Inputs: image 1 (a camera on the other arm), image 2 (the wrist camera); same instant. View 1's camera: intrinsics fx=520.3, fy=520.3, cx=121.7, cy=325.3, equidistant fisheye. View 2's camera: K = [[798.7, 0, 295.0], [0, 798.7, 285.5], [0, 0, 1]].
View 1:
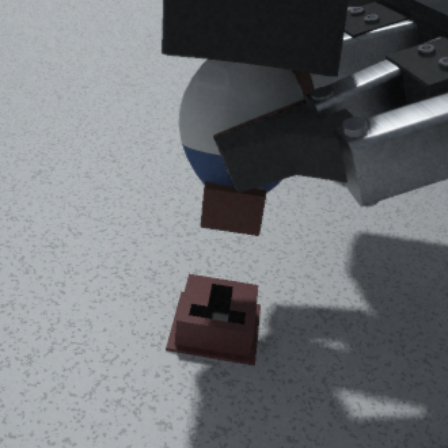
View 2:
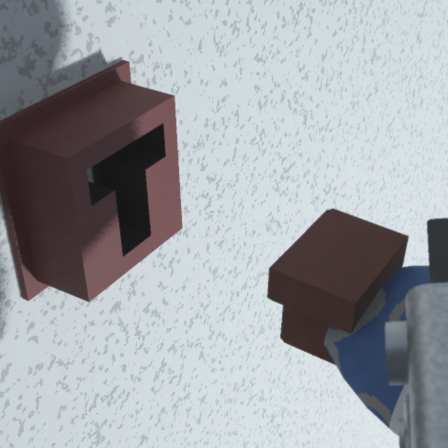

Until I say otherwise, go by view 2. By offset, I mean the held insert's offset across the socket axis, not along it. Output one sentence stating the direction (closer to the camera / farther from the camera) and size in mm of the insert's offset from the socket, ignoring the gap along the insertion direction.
The insert is 2.9 mm farther from the camera.
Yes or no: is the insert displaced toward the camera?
No
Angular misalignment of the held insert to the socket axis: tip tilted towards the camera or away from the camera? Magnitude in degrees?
towards, 2 degrees
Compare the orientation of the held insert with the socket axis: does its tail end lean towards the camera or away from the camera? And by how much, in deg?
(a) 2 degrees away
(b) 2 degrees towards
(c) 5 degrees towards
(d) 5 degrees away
a
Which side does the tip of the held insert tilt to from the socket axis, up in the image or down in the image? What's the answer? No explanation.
up
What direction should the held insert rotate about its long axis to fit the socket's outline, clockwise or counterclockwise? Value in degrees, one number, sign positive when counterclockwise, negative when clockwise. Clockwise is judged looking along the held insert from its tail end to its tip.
-1
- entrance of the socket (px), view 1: [219, 301]
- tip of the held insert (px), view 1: [231, 218]
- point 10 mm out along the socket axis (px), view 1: [224, 272]
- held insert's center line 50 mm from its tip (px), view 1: [253, 17]
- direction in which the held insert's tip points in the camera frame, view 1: [-0.01, 0.76, 0.65]
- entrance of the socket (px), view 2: [132, 197]
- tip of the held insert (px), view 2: [294, 283]
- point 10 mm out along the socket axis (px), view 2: [197, 220]
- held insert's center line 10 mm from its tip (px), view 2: [369, 314]
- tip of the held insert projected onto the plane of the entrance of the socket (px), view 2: [135, 227]
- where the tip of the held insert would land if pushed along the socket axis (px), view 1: [221, 291]
